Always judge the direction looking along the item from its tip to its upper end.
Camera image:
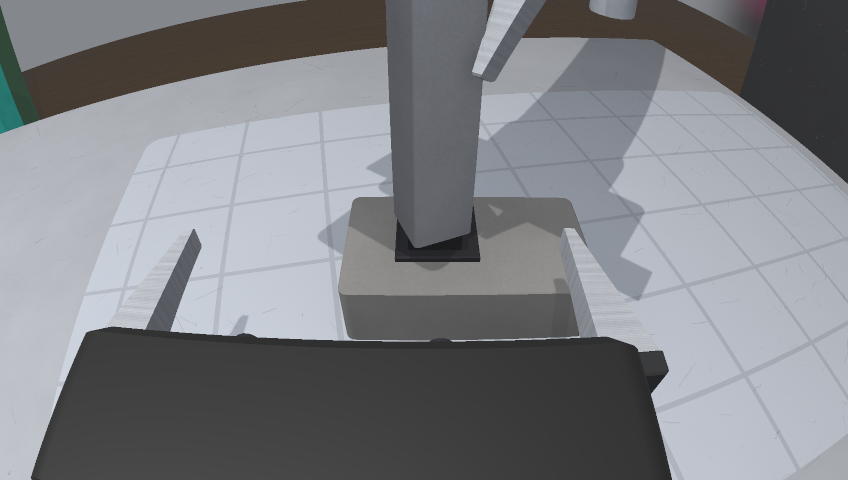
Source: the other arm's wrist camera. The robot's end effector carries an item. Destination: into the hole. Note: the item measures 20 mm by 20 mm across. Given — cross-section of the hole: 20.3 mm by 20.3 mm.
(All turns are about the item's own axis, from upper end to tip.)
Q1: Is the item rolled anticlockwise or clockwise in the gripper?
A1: Anticlockwise
